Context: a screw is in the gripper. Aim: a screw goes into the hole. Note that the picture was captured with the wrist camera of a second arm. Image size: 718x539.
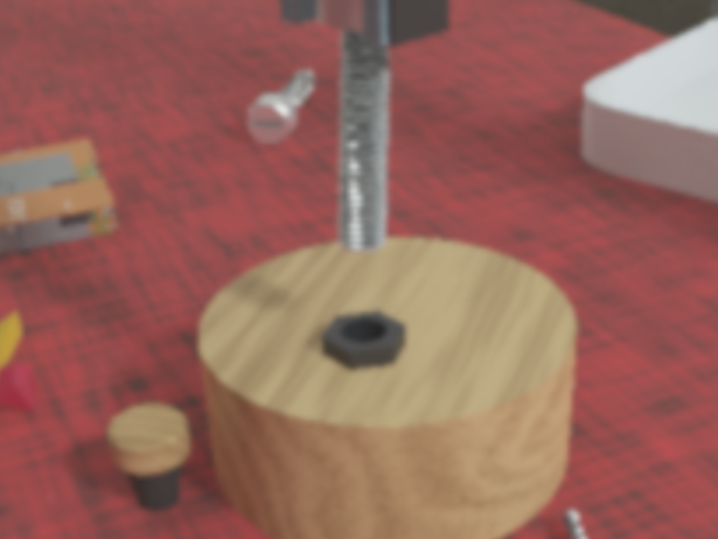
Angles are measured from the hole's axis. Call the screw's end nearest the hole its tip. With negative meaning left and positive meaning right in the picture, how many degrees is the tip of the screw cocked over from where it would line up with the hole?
-3°
